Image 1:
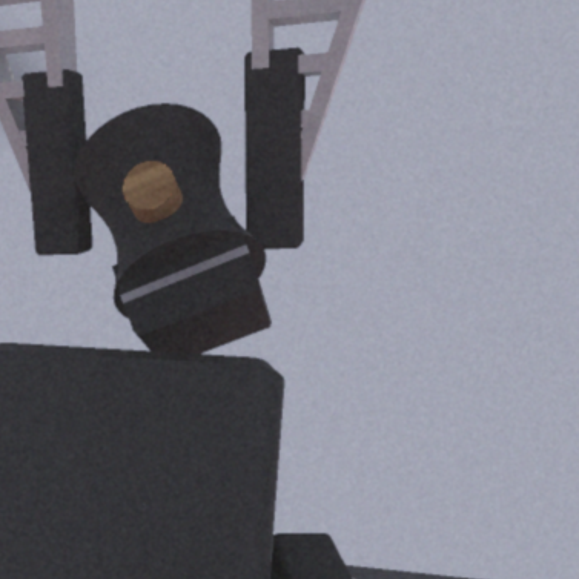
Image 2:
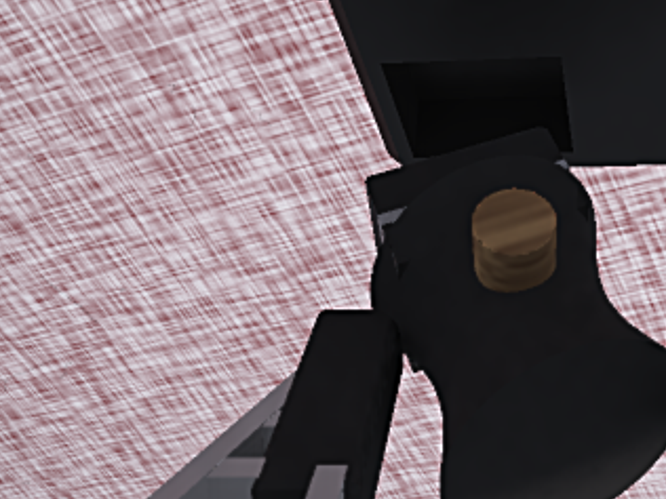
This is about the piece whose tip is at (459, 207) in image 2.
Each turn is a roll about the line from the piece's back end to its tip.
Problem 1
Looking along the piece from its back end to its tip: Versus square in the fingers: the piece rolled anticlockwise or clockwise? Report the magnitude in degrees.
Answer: 0°
